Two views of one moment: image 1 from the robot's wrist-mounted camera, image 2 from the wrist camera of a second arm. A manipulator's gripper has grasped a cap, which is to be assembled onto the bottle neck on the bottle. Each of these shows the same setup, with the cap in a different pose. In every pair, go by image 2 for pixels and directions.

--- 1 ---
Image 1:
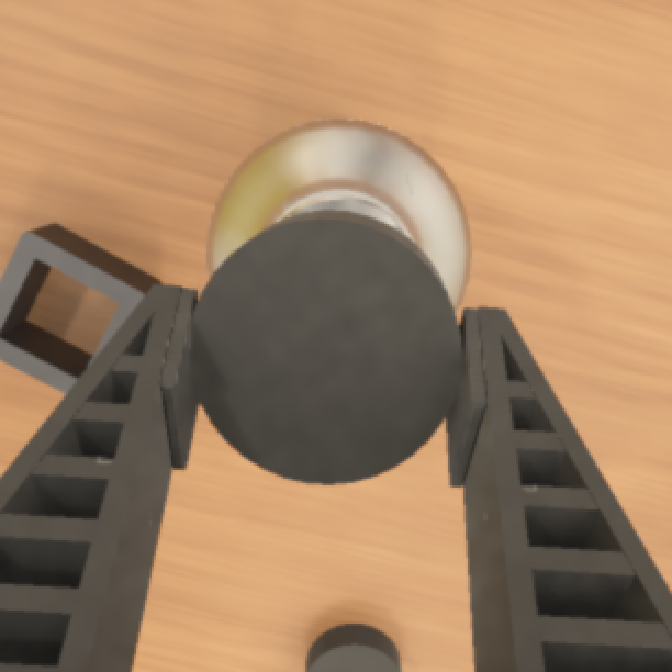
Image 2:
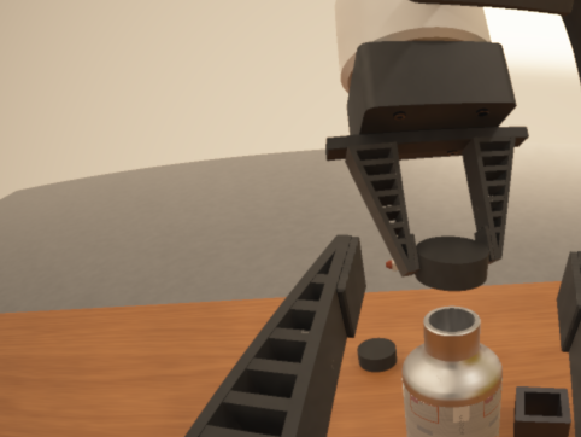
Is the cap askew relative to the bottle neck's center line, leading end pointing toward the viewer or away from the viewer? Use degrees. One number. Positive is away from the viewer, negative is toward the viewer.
-0.9

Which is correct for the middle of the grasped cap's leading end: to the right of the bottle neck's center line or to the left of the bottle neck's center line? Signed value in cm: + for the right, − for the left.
-0.03
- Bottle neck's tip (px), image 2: (451, 319)
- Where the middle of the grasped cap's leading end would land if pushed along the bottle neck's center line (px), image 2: (451, 315)

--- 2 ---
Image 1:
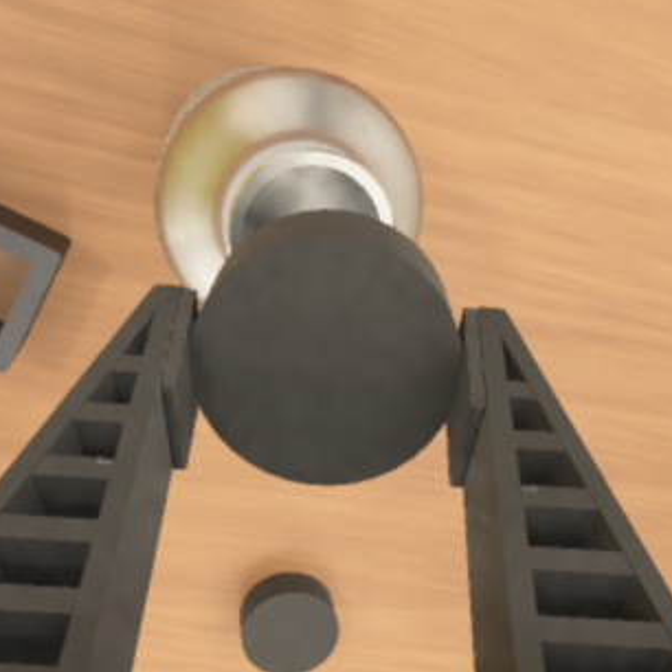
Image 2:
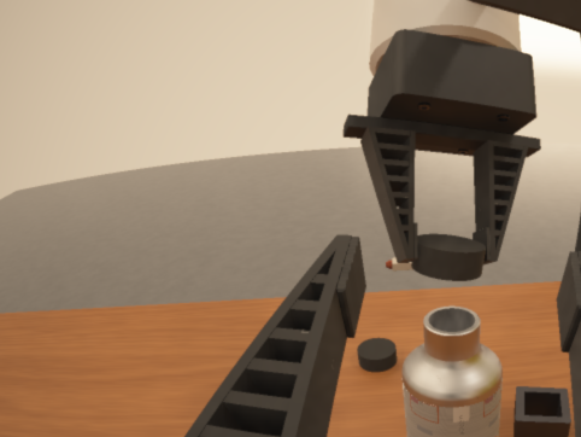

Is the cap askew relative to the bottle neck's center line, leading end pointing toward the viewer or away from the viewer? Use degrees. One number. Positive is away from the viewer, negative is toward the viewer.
-8.4

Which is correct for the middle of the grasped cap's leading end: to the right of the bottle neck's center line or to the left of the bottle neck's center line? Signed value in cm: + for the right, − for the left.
-0.21
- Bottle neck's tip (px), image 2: (451, 319)
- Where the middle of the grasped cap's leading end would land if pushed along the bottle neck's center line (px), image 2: (446, 310)

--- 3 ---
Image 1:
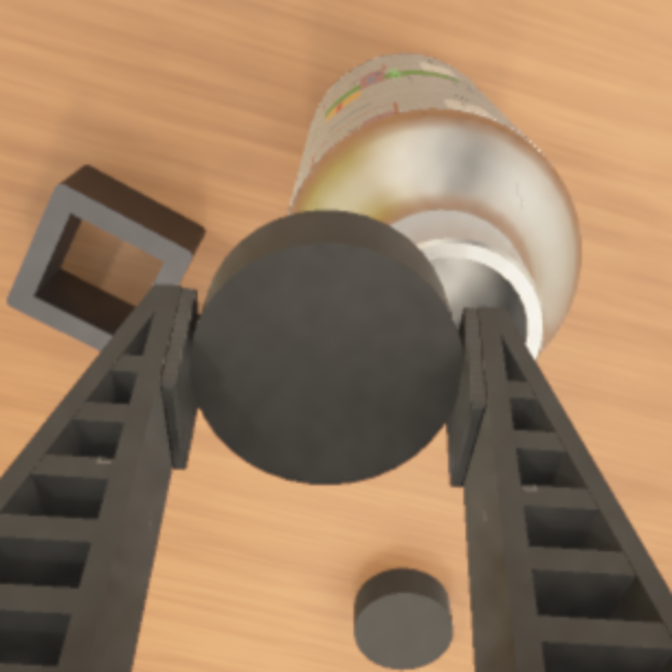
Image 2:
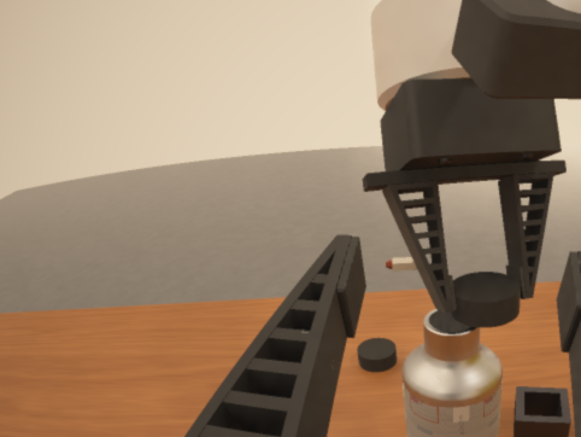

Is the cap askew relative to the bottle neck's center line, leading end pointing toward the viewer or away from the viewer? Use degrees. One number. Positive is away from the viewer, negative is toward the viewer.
-1.0

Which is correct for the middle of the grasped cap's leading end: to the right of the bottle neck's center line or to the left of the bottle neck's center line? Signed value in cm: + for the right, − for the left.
1.42
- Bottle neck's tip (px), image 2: (451, 319)
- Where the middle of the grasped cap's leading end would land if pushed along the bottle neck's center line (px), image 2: (485, 314)
